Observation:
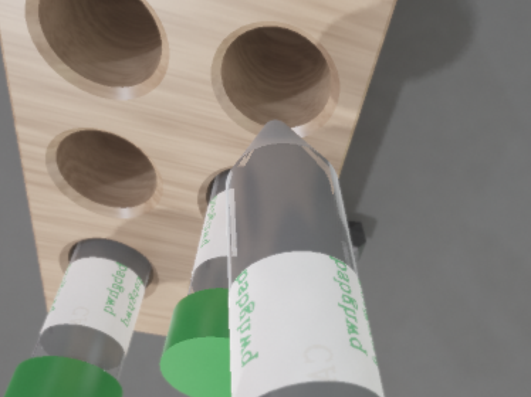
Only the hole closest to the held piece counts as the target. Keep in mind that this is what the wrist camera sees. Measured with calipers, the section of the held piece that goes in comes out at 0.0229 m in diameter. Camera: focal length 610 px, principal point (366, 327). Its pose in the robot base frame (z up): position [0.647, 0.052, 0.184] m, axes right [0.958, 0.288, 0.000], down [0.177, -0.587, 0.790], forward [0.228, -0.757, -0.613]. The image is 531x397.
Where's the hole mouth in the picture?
(275, 85)
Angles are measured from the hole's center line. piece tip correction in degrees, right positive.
9
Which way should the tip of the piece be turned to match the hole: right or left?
Right
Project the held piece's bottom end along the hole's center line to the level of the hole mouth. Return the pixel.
(280, 98)
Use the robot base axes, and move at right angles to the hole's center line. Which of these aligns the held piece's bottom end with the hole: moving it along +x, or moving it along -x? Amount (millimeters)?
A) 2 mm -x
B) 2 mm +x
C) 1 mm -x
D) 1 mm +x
A
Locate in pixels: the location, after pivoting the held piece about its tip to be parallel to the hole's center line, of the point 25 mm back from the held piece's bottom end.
(264, 206)
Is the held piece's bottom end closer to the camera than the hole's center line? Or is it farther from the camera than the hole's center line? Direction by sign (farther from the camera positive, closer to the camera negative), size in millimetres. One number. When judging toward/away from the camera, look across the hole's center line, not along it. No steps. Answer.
+3
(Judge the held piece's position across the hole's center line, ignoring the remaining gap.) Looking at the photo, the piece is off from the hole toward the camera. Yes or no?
No
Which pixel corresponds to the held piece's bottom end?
(275, 131)
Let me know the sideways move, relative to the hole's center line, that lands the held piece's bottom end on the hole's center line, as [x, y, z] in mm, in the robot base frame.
[-1.7, 2.8, 0.0]
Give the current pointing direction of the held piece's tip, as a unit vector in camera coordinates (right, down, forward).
[-0.16, -0.78, 0.60]
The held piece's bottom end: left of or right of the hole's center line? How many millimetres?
2 mm right
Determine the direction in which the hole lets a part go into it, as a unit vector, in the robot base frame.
[0.00, 0.00, -1.00]
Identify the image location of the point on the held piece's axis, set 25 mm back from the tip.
(284, 205)
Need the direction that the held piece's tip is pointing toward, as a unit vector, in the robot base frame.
[-0.16, -0.04, -0.99]
